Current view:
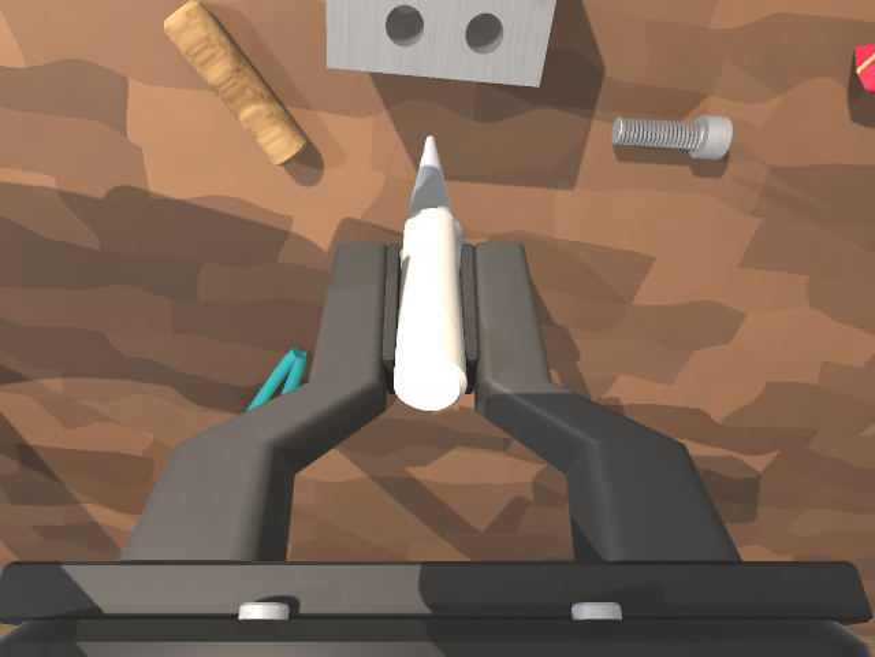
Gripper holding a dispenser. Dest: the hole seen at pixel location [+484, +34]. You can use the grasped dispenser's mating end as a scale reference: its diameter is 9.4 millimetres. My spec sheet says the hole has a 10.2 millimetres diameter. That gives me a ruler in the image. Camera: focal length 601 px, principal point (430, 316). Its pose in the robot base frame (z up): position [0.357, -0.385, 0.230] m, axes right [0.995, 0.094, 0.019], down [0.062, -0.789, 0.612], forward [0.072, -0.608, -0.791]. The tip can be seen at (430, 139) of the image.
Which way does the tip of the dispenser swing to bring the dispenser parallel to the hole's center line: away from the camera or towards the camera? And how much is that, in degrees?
Towards, 0.3°

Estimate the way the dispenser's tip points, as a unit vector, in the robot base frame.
[0.02, 0.00, -1.00]

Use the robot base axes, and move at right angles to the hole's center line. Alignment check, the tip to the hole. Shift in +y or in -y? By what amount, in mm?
+y, 17.4 mm

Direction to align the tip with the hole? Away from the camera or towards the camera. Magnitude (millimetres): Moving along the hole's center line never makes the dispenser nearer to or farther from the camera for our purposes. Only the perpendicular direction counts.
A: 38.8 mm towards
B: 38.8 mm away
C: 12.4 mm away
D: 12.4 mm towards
D

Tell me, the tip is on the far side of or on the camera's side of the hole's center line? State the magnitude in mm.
Far side, 12.4 mm

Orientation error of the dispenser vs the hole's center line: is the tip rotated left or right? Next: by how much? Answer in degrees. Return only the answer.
Right, 1.1°

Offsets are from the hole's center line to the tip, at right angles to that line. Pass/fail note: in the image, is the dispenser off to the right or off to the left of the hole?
Off to the left

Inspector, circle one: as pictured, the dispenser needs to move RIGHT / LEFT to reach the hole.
Right

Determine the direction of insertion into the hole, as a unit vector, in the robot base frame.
[0.00, 0.00, -1.00]
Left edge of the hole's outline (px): (465, 38)
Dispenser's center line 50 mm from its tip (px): (430, 248)
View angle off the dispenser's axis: 21.3°
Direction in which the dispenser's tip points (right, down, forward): [0.00, -0.61, 0.79]
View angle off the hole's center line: 13.8°
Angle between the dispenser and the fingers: 21.0°
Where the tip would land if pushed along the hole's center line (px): (428, 95)
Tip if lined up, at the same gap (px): (497, 69)
